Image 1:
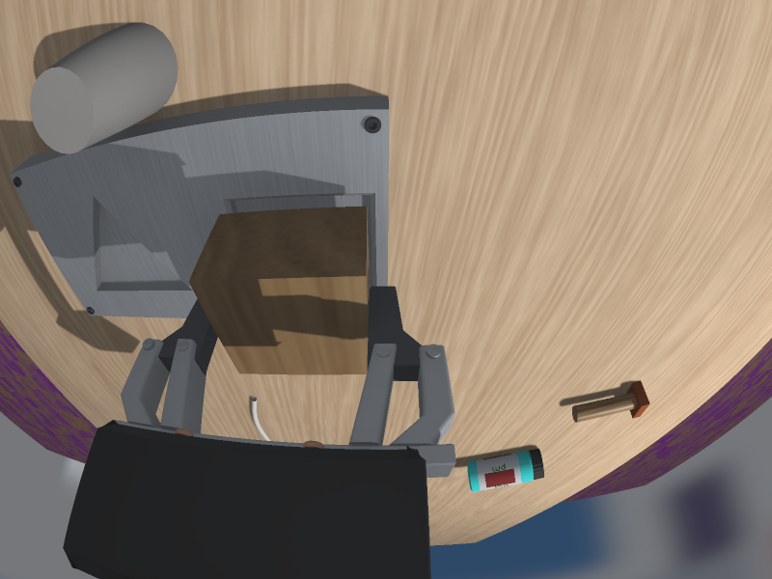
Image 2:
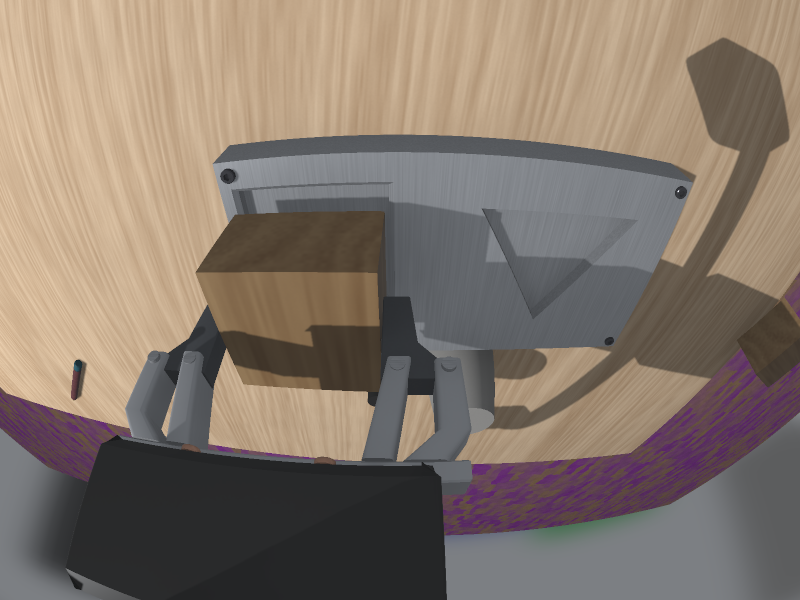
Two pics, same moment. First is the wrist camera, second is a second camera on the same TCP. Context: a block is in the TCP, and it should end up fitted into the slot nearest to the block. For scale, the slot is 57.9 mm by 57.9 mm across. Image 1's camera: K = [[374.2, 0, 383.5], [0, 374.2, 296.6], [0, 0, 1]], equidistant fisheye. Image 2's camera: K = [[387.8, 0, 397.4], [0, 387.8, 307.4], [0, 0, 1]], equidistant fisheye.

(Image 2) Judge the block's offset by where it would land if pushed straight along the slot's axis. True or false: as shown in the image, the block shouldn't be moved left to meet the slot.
False

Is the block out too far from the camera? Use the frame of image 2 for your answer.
Yes

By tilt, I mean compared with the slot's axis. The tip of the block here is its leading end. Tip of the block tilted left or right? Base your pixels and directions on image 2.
Right

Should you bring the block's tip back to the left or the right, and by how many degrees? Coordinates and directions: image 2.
The left, 2°

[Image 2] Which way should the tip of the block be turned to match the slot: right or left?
Left

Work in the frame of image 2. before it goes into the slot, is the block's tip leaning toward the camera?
no

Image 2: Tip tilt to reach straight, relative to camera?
2° toward the camera.

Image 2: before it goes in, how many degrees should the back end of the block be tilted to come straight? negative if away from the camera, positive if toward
-2°
